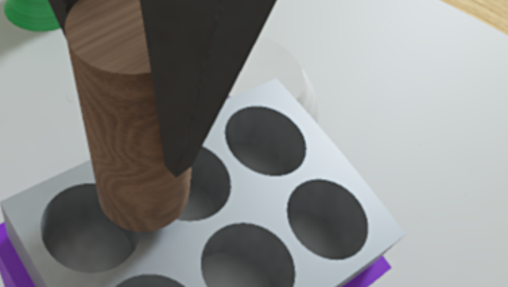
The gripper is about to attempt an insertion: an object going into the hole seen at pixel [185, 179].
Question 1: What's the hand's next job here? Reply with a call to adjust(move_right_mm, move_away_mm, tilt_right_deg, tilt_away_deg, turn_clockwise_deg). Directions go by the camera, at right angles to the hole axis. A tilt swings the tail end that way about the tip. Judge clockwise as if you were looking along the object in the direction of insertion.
adjust(13.3, 12.1, 7, 4, 0)
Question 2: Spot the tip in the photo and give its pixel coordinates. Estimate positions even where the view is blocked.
(143, 190)
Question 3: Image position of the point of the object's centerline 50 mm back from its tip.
(138, 100)
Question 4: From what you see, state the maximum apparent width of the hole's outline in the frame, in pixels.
94 px
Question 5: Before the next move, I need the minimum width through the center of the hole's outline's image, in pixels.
78 px
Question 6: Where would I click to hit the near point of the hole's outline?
(175, 219)
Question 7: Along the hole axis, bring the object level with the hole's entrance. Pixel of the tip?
(142, 196)
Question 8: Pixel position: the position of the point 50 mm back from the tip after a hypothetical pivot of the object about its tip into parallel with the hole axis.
(163, 97)
